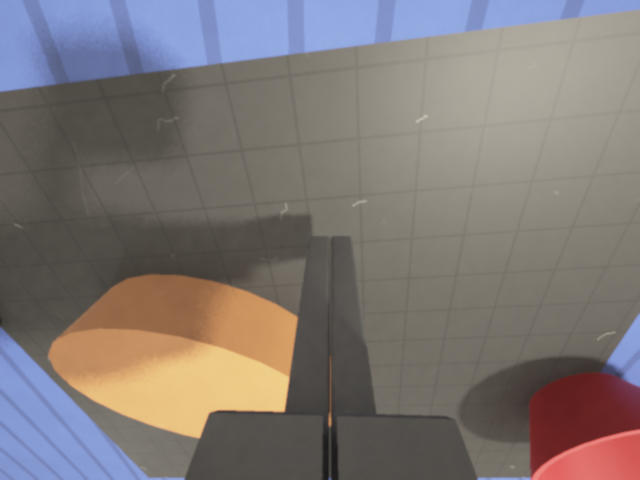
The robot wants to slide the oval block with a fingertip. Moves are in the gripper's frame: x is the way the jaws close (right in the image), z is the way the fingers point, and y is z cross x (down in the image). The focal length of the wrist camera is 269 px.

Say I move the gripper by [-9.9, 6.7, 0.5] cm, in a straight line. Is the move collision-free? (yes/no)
no
